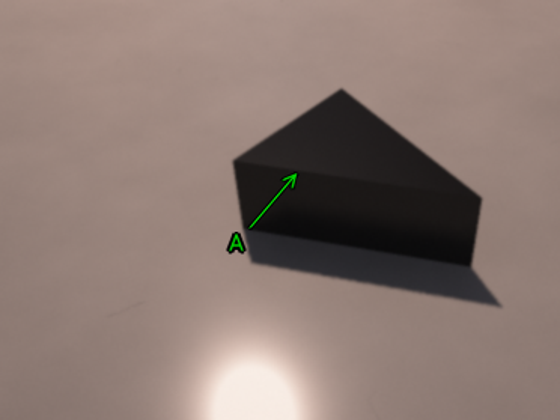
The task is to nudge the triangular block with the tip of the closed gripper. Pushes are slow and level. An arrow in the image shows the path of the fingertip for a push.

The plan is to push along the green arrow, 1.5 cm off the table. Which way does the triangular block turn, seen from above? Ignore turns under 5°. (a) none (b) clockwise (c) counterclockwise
b
